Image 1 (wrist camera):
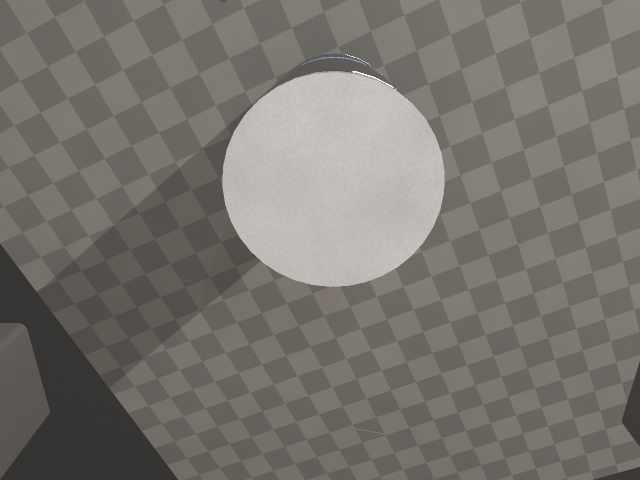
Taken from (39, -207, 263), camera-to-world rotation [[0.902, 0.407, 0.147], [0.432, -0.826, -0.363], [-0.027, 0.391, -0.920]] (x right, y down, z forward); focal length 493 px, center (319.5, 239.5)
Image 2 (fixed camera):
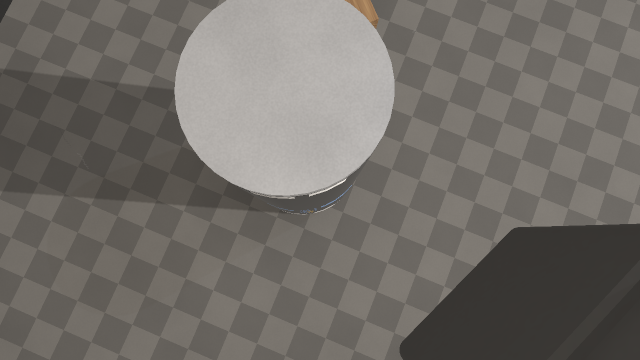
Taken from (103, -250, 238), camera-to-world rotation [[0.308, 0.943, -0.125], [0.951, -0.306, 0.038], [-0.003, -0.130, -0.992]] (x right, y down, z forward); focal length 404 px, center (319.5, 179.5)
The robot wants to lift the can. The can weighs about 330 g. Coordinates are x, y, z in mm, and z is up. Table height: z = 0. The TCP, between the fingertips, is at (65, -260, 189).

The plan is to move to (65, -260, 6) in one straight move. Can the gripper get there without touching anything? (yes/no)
no

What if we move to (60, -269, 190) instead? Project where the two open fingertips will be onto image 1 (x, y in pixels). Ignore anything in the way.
(3, 397) and (582, 406)

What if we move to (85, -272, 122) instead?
(204, 289) and (542, 292)
